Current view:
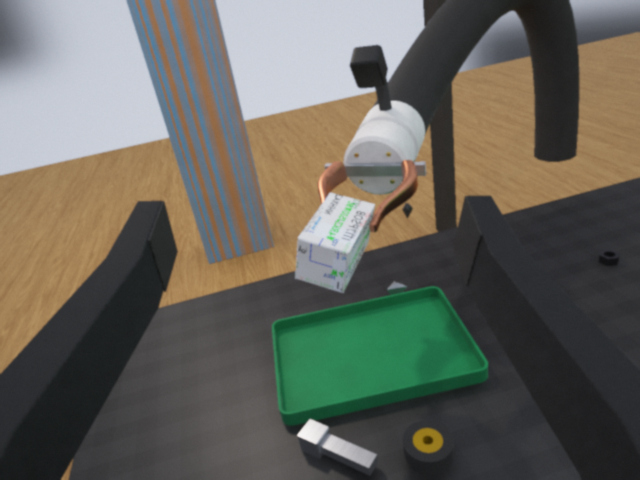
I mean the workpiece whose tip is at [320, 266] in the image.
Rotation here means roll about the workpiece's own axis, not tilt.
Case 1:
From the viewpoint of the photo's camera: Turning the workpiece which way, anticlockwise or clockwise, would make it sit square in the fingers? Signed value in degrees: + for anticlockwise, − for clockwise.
16
